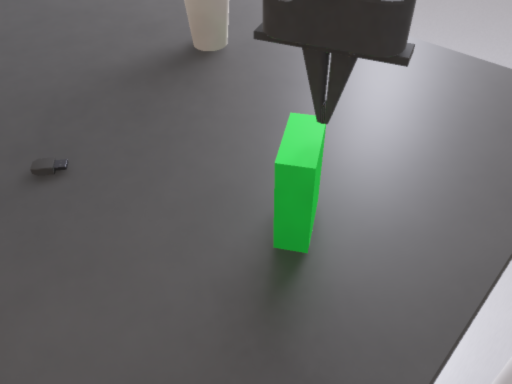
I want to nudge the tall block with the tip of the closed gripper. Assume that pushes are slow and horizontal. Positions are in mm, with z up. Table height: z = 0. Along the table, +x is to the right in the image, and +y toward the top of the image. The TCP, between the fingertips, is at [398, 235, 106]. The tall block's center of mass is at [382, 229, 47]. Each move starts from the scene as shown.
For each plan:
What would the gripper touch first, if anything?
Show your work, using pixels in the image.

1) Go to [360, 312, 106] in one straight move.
Path of the gripper's tip: [323, 121] to [270, 69]
Height above the table: 106 mm to 106 mm
Nothing is in the way.
Answer: Nothing

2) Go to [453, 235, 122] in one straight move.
Path of the gripper's tip: [323, 121] to [401, 101]
Height above the table: 106 mm to 122 mm
Nothing is in the way.
Answer: Nothing

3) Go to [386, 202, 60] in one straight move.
Path of the gripper's tip: [323, 121] to [307, 194]
Height above the table: 106 mm to 60 mm
After 16 mm, a finger hits the tall block at [316, 145].
Answer: The tall block

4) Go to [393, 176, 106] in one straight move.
Path of the gripper's tip: [323, 121] to [324, 172]
Height above the table: 106 mm to 106 mm
Nothing is in the way.
Answer: Nothing
